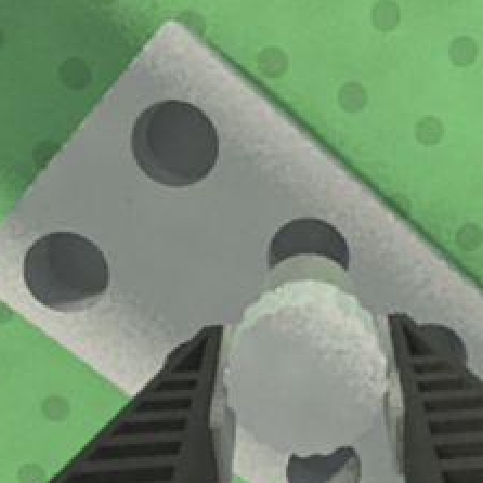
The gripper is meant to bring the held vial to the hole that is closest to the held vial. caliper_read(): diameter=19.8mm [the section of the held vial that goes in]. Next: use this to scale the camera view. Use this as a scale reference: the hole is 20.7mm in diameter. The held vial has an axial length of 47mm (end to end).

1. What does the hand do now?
It's lined up and straight, so guide it straight in.
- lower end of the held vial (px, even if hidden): [308, 300]
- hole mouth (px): [308, 257]
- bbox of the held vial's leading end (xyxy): [264, 258, 351, 341]
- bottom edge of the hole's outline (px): [309, 297]
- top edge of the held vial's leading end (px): [306, 258]
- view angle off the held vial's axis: 15.3°
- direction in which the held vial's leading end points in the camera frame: [-0.10, -0.27, 0.96]
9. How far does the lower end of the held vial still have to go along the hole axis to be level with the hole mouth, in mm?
Hard to tell from nearly end-on: roughly 27 to 49 mm. A look from the side would help.
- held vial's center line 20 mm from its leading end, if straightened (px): [307, 329]
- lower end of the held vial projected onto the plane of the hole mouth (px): [308, 258]
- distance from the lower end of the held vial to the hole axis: 0 mm
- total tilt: 0.0°
